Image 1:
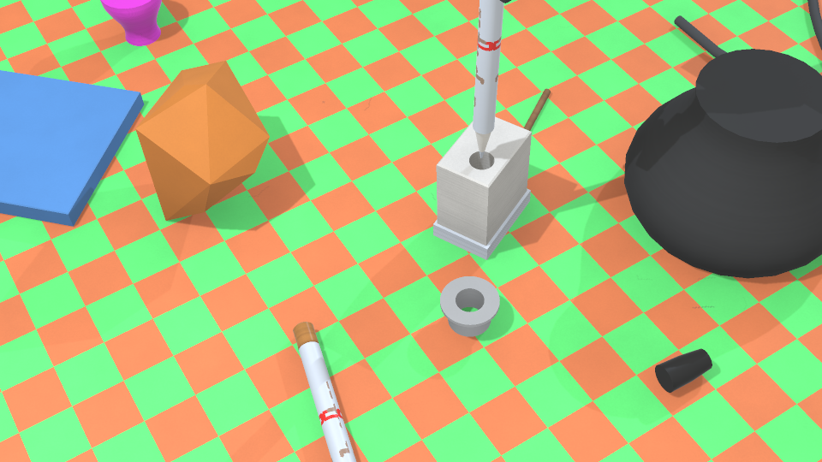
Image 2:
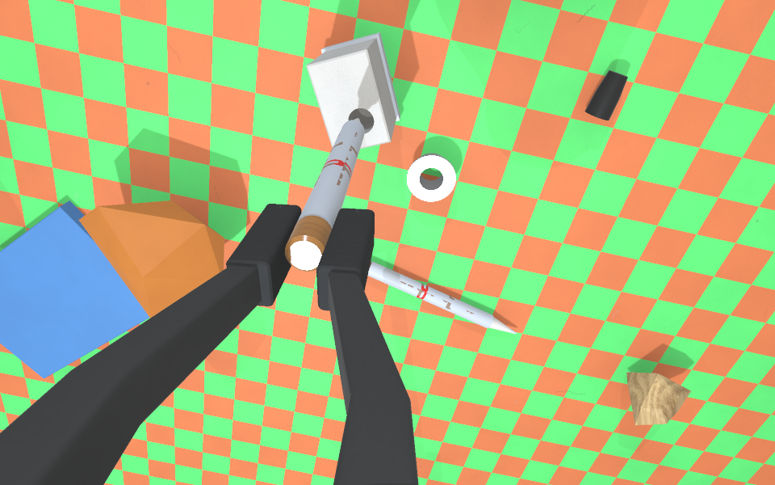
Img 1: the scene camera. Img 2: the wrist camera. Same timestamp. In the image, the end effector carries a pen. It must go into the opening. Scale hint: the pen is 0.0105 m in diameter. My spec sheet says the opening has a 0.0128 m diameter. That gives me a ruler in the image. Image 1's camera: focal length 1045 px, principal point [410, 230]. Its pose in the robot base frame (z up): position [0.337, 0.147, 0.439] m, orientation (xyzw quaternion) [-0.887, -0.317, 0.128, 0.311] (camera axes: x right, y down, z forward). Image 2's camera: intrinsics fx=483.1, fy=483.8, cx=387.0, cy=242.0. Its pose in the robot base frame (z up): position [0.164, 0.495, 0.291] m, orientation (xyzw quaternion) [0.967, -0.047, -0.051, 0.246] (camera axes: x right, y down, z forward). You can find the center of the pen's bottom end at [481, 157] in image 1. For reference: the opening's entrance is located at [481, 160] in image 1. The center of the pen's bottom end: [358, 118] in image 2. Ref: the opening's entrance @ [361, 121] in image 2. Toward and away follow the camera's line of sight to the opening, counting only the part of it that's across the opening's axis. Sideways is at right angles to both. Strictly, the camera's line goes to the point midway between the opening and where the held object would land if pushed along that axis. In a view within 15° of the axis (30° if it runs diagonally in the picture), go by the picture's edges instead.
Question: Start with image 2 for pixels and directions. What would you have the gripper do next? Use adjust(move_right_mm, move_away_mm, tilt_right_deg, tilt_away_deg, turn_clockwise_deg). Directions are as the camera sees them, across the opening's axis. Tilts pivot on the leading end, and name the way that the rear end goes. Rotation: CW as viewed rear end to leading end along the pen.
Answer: adjust(1.8, 0.4, -1, 1, 0)
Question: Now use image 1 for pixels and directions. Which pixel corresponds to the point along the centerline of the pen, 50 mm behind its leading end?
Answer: [486, 84]
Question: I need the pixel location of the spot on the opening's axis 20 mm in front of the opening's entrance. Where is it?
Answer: [482, 132]
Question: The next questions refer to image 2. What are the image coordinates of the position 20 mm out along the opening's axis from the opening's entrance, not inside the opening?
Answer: [355, 132]
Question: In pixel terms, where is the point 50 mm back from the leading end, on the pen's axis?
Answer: [345, 150]
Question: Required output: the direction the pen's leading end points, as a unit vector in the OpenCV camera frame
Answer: [0.05, -0.48, 0.88]
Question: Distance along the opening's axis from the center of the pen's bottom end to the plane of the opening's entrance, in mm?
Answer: 0.2 mm
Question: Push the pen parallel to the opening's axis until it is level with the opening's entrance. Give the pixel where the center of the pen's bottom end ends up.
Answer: [358, 118]
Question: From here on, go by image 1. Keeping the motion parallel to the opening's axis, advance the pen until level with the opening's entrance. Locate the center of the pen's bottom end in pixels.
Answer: [481, 157]
